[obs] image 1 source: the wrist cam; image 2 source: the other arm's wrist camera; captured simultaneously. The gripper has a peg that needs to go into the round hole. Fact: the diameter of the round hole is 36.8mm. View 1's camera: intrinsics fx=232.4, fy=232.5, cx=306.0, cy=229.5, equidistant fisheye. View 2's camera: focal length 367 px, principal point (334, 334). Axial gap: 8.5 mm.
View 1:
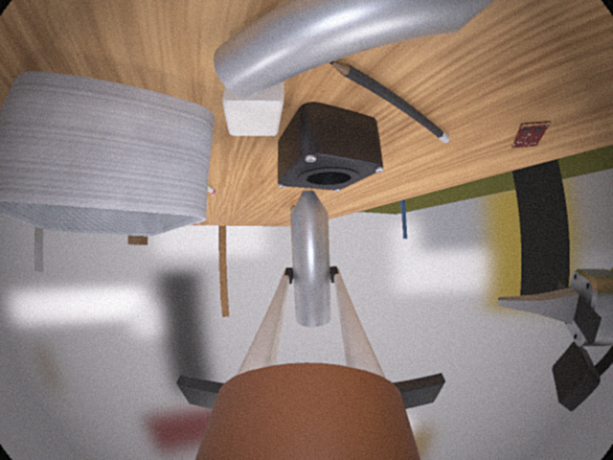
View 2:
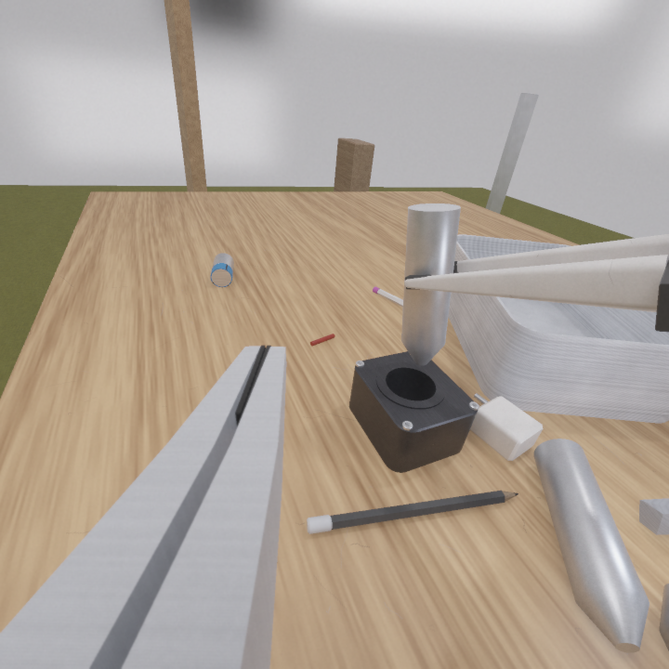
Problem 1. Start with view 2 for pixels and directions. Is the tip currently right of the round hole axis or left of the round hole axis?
Right

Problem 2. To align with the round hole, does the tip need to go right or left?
Left

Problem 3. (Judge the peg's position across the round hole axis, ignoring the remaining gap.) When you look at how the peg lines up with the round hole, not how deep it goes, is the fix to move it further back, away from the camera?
No

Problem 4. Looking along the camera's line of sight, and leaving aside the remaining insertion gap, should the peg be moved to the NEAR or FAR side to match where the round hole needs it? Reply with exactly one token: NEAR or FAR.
NEAR

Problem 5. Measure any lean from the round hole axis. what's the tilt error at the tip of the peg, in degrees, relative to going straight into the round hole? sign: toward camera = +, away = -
+3°

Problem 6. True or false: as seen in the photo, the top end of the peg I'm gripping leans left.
True

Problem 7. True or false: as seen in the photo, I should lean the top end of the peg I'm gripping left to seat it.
False
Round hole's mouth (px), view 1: (328, 178)
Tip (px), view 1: (308, 190)
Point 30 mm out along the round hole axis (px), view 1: (330, 215)
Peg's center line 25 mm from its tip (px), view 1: (309, 221)
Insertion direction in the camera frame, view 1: [-0.02, -1.00, 0.09]
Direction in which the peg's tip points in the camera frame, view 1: [-0.04, -1.00, -0.08]
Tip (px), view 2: (421, 362)
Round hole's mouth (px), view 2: (410, 383)
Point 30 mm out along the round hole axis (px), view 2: (419, 349)
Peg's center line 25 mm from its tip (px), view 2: (423, 332)
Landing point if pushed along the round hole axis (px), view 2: (418, 371)
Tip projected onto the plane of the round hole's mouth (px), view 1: (307, 180)
